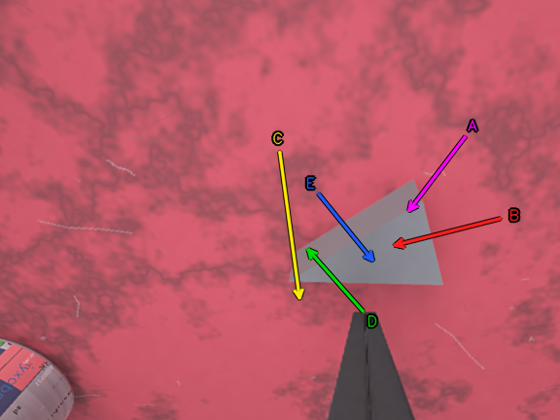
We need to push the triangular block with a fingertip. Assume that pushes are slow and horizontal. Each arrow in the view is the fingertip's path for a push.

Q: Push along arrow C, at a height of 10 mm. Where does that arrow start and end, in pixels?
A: From (279, 152) to (299, 297)

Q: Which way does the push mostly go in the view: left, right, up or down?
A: down

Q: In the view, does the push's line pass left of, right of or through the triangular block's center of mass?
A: Left of it

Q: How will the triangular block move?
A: It slides, and turns counterclockwise by about 25° (seen from above).
